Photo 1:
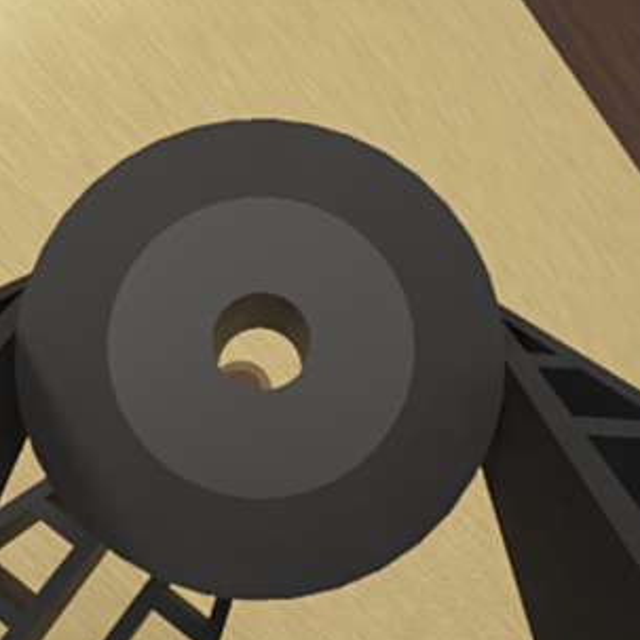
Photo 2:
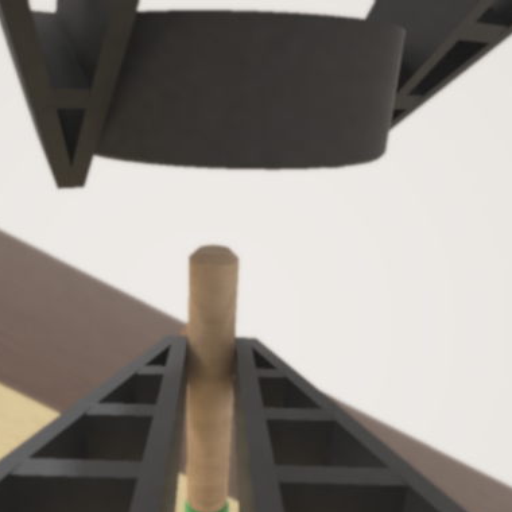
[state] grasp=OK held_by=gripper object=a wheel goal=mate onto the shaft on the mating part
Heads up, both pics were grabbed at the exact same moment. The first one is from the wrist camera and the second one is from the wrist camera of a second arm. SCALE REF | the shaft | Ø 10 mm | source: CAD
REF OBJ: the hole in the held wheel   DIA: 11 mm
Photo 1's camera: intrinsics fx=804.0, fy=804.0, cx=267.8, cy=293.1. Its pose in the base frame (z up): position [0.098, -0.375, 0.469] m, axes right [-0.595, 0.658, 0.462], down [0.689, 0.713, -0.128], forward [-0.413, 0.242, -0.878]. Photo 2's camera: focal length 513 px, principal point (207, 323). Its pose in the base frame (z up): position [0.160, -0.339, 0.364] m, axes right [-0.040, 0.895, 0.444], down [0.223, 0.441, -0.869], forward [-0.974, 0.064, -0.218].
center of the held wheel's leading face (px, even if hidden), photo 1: (259, 369)
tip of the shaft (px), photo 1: (240, 389)
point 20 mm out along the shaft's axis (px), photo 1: (239, 367)
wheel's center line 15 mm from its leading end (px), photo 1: (261, 346)
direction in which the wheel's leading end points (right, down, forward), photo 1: [-0.02, 0.26, 0.96]
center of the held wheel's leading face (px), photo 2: (229, 148)
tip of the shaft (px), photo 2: (214, 249)
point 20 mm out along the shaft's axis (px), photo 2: (217, 140)
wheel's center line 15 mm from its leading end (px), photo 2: (232, 55)
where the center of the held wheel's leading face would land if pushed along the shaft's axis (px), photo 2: (225, 247)
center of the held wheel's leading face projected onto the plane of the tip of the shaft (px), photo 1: (258, 389)

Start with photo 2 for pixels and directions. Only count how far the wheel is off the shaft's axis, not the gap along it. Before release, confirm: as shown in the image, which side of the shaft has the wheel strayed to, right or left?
Right

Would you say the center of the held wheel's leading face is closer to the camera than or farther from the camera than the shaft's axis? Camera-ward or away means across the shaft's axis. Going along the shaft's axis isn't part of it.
farther

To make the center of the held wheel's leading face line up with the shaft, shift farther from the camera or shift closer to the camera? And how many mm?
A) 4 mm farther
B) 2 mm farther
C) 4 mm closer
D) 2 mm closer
D

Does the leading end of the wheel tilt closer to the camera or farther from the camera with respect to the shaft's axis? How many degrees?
0°

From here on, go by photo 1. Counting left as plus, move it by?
3 mm
